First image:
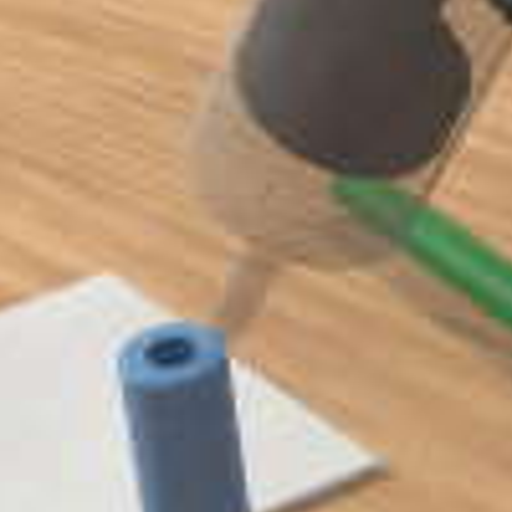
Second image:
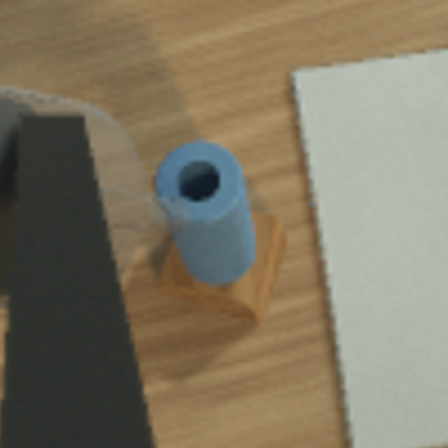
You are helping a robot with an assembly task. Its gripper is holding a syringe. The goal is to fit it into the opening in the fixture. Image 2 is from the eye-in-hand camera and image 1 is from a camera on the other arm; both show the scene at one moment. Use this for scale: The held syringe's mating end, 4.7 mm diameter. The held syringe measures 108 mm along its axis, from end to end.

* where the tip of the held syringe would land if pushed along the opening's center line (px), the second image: (180, 220)
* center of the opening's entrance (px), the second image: (198, 181)
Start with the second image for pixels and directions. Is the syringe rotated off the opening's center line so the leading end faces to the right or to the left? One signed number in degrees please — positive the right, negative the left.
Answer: 29
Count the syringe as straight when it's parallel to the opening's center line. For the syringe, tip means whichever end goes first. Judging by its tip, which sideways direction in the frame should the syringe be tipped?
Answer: Left
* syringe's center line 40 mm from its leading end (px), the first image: (364, 48)
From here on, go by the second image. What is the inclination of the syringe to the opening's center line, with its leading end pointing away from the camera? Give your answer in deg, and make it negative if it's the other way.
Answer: 7
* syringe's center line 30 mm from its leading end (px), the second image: (16, 200)
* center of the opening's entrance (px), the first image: (171, 352)
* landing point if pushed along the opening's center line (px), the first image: (227, 345)
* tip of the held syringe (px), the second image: (178, 215)
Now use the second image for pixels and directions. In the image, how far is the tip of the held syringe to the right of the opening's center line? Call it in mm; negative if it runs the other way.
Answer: -3.6
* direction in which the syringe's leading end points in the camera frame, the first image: [-0.24, 0.72, 0.65]
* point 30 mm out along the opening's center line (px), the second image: (165, 71)
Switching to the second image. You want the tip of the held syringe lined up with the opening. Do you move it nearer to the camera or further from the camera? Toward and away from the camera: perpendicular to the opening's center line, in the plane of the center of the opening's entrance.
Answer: further
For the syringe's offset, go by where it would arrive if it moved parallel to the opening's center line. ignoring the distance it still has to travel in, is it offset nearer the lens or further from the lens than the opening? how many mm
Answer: nearer the lens, 4.3 mm
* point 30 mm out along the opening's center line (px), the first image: (130, 84)
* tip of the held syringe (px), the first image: (225, 328)
